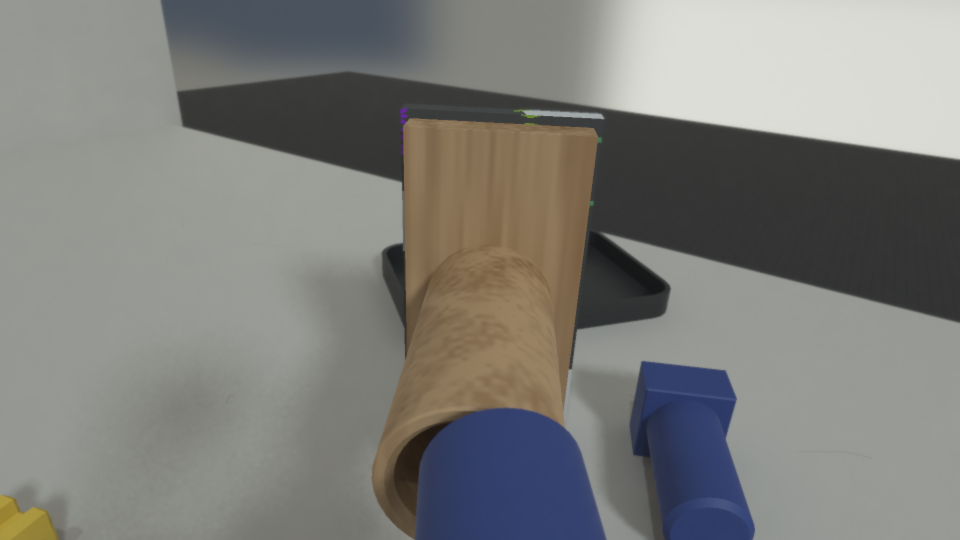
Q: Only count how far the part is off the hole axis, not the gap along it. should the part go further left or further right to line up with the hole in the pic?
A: further left
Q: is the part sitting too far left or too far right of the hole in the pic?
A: too far right
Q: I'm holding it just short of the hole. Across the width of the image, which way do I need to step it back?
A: To the left.
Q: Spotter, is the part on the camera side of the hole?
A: Yes
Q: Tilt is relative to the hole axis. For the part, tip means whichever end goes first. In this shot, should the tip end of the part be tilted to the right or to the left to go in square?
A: It should be tilted to the right.
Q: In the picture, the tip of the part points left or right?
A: left
